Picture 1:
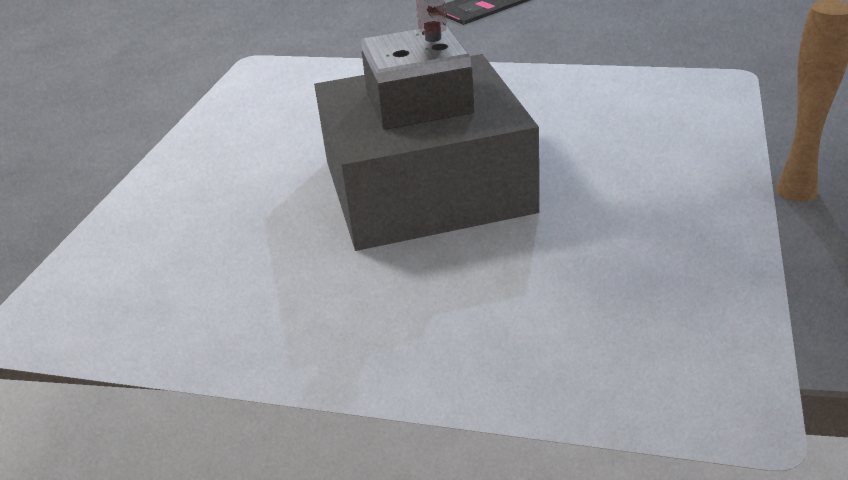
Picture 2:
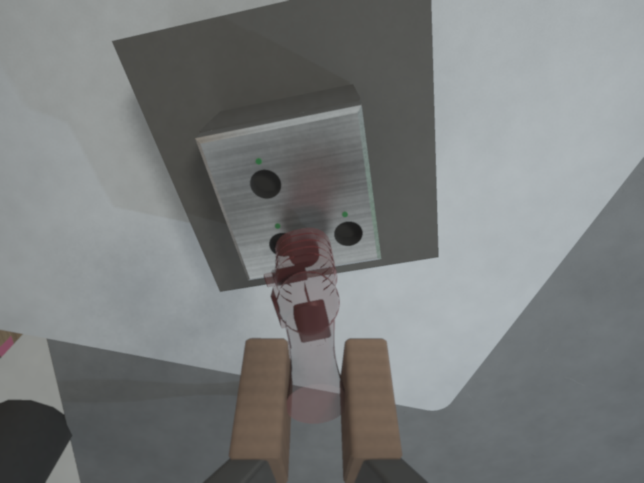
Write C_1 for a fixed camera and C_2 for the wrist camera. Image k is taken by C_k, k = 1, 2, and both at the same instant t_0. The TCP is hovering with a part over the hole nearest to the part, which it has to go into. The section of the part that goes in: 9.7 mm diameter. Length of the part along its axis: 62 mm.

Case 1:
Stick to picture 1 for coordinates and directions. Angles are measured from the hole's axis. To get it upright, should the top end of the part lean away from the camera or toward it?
toward
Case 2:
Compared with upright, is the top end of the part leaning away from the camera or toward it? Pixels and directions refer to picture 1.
away
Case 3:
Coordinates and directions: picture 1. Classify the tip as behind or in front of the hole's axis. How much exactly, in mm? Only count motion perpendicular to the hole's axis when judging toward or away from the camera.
behind, 7 mm
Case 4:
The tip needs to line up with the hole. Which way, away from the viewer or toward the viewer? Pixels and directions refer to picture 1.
toward
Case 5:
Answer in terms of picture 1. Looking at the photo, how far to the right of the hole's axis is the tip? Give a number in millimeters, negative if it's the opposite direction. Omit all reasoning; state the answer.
-3
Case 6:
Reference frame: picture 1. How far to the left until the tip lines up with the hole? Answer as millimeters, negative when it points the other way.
-3
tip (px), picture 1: (433, 39)
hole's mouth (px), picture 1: (439, 46)
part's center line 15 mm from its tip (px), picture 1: (431, 14)
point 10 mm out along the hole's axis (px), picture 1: (438, 30)
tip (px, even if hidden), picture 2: (303, 240)
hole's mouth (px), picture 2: (283, 244)
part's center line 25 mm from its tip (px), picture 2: (306, 286)
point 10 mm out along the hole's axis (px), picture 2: (280, 261)
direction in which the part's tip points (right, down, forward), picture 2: [-0.09, -0.52, 0.85]
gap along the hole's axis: 2 mm
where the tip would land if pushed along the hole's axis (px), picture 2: (303, 237)
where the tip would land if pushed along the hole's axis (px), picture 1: (433, 42)
